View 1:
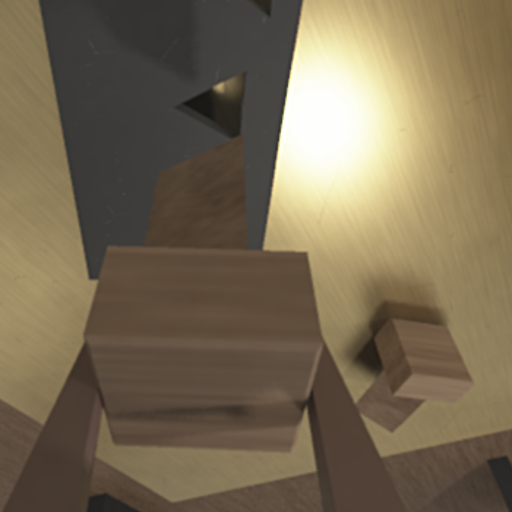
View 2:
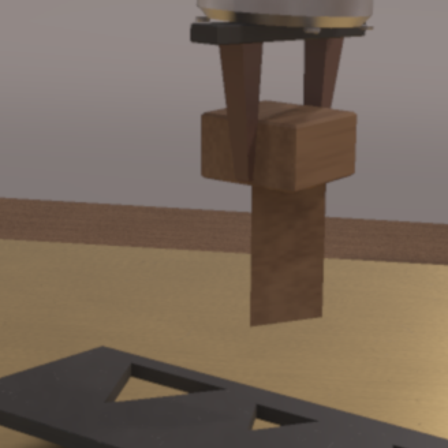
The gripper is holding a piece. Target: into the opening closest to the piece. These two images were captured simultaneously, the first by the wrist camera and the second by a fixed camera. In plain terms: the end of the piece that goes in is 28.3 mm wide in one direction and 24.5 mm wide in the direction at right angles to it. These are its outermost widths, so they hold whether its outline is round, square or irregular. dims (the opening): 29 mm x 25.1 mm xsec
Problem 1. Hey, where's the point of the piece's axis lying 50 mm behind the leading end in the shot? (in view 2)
(278, 176)
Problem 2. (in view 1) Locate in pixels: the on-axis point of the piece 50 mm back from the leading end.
(206, 308)
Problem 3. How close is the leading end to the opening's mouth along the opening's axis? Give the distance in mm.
39.8 mm
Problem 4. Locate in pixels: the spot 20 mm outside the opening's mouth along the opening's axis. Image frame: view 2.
(276, 366)
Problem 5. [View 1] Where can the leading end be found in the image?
(213, 174)
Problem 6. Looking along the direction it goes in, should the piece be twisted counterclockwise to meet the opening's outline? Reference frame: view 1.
No.
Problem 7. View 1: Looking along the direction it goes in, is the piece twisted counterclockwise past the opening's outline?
Yes.
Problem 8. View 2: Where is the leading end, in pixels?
(276, 315)
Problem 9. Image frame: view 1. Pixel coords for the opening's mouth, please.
(219, 108)
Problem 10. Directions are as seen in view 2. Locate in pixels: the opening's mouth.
(274, 418)
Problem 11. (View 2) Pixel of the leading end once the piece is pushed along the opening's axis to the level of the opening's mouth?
(271, 420)
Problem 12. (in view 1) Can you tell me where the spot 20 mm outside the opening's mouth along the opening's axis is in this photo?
(221, 137)
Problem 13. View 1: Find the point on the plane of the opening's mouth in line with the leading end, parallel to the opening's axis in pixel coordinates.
(211, 110)
